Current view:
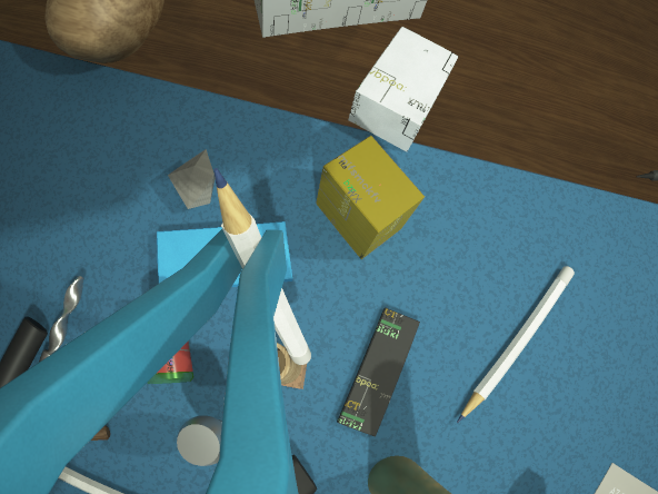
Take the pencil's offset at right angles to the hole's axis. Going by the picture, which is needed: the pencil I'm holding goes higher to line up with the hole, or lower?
lower

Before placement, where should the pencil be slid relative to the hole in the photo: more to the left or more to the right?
It should be slid more to the left.

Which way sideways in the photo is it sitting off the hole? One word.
right

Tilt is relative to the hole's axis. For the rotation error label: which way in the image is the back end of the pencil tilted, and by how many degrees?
Left, 3.2°

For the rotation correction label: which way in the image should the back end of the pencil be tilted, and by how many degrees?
Right, 3.2°

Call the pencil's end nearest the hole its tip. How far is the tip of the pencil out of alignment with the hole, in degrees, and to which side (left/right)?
3.2 degrees, right

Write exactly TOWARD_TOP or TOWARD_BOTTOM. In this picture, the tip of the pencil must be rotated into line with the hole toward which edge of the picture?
TOWARD_TOP

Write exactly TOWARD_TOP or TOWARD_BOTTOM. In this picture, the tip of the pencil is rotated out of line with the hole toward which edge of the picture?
TOWARD_BOTTOM

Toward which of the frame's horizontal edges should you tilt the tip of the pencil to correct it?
Toward the top edge
